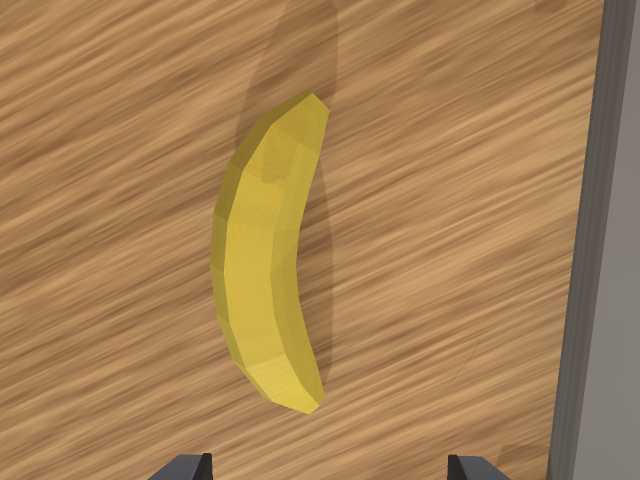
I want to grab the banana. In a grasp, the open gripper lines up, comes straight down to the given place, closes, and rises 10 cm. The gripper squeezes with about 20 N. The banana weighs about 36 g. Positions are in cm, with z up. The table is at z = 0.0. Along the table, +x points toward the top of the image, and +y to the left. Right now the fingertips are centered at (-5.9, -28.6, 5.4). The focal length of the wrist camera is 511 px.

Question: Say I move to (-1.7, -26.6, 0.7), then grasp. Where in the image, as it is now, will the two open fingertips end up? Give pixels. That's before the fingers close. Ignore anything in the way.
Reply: (175, 258) and (354, 258)

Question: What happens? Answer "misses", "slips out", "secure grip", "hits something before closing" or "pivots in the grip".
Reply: secure grip
